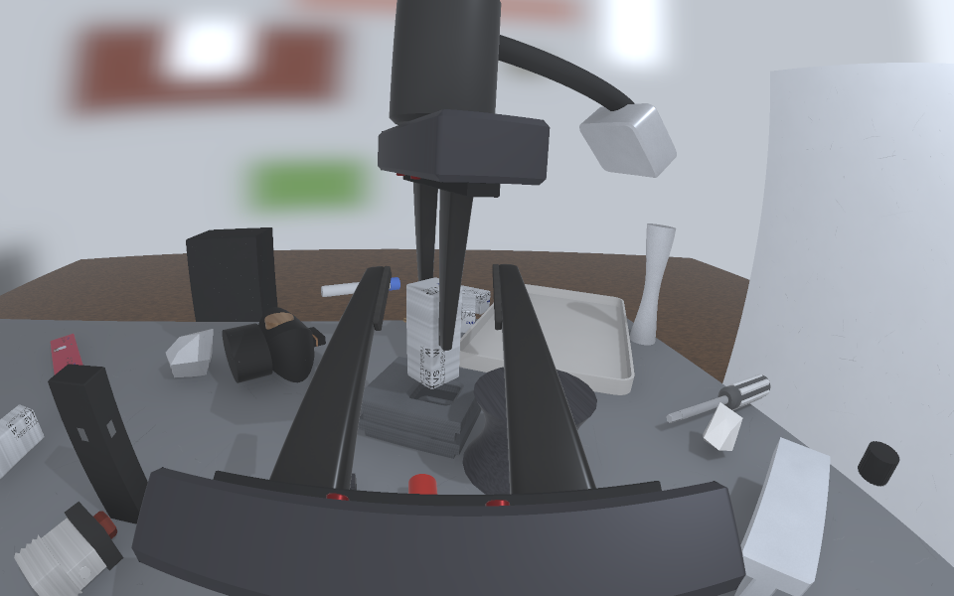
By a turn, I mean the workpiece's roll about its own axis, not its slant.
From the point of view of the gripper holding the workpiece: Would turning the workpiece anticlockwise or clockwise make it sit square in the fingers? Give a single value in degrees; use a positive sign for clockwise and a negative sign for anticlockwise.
25
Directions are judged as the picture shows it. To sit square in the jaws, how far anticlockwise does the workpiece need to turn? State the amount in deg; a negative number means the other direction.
-25
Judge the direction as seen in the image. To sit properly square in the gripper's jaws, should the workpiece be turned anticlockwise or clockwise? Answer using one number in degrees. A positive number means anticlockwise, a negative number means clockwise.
-25
